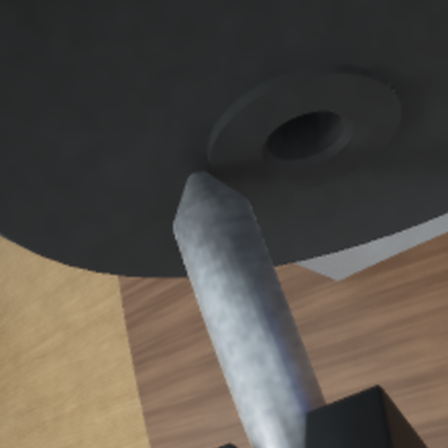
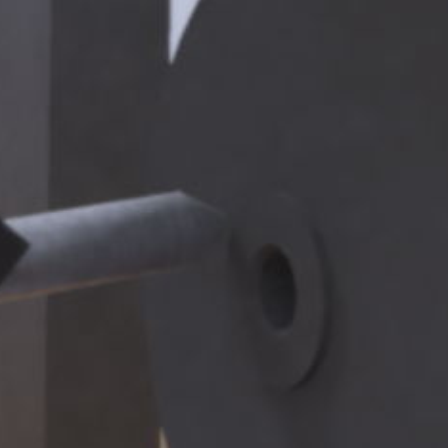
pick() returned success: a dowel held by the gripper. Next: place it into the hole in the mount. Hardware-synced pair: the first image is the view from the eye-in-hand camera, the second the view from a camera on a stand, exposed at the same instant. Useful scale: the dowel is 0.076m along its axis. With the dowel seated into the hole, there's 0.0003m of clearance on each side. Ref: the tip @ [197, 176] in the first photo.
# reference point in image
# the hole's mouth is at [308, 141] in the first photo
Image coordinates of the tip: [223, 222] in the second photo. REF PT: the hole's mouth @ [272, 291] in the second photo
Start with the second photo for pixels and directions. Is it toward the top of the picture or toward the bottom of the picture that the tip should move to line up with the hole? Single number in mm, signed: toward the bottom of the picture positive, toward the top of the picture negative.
+10
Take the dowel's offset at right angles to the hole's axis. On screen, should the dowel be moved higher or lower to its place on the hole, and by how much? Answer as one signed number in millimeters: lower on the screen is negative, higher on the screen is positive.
-10 mm
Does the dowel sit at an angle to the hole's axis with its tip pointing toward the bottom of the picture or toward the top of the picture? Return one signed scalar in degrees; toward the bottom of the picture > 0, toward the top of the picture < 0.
-6
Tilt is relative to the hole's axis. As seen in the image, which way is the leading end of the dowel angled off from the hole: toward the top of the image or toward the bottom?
top
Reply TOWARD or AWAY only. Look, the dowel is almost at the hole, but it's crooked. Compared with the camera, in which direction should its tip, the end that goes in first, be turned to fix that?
AWAY
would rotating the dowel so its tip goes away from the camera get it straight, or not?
yes
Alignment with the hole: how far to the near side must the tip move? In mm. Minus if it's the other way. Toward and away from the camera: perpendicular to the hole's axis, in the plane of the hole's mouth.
+12
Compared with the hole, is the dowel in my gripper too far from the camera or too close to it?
It's too far from the camera.
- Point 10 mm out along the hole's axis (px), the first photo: [332, 202]
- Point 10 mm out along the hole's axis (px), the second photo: [205, 296]
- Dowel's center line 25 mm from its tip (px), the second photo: [52, 252]
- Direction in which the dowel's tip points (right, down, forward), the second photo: [0.81, -0.17, 0.56]
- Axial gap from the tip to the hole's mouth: 0 mm
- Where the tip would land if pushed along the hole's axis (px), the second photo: [225, 222]
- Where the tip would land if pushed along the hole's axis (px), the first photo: [197, 175]
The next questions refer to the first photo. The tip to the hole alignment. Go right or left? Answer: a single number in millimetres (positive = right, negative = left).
+15
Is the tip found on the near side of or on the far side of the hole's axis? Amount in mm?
Near side, 1 mm
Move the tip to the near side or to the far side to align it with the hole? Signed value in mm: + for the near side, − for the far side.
-1
